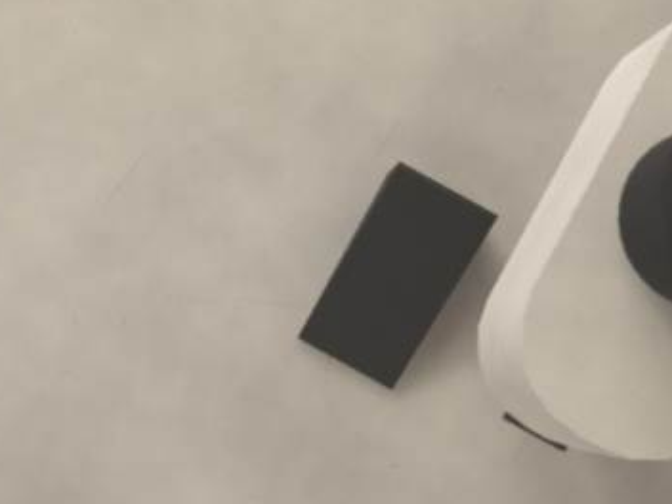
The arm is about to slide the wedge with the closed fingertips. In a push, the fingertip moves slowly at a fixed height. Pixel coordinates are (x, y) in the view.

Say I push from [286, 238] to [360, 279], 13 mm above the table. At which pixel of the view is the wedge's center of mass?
[406, 255]

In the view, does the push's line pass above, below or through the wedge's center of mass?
Below it

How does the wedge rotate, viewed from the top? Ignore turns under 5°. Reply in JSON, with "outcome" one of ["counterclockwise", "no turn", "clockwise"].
{"outcome": "counterclockwise"}
